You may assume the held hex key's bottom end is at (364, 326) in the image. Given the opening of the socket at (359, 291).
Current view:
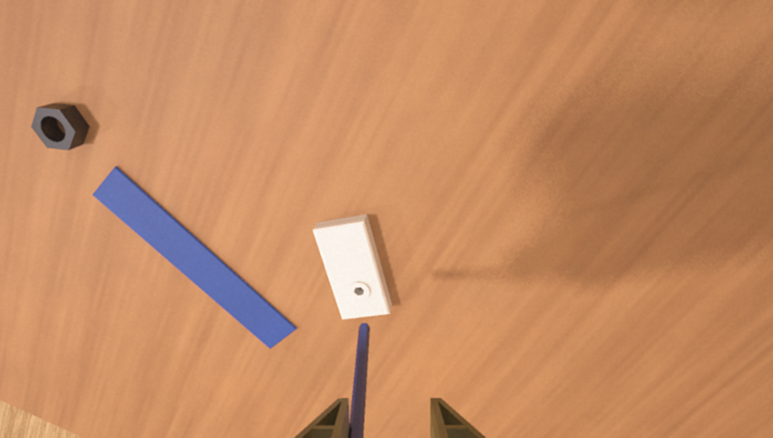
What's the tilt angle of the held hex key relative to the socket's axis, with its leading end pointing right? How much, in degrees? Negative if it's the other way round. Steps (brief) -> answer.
Leading end at (364, 326)
30 mm back along its center line: (359, 385)
If it were straight, that would be at (346, 390)
The difference has a component of 11.2 px right
At about 3.4 px/mm, that's 11.2 / 3.4 = 3.3 mm
Its tail end leans asin(3.3 / 30) = 6° that way, so its leading end points left
Answer: -6

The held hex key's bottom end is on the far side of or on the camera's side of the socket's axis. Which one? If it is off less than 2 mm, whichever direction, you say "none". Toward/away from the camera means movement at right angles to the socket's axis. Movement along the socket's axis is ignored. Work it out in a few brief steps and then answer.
Leading end at (364, 326), socket at (359, 291)
Gap along the axis ≈ 28.6 mm
Pushed straight in, it lands at (376, 283)
Its miss has a component of 13.6 px towards the camera
Scale that way ≈ 2.03 px/mm
Offset = 13.6 / 2.03 = 6.7 mm
Answer: Camera's side

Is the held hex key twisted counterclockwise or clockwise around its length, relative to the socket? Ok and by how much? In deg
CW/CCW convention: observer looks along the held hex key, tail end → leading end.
Hard to tell from this view: probably between 24° clockwise and 6° counterclockwise. I'd look again from closer, or from another side.

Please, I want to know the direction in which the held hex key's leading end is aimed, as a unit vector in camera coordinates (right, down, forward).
[0.00, -0.37, 0.93]

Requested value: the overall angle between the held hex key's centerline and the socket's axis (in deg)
8°
